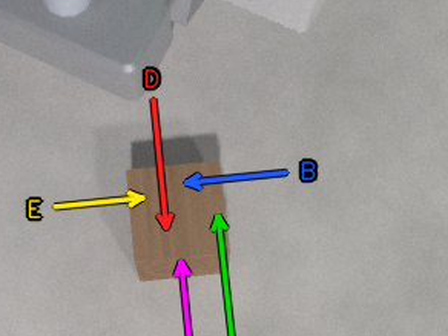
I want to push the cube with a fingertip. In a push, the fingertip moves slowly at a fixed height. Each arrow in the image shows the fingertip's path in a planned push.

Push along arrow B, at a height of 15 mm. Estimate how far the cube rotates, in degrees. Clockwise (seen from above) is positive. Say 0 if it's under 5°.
-32

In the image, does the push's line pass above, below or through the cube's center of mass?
Above it

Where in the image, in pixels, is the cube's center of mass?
(178, 223)

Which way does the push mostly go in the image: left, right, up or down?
left
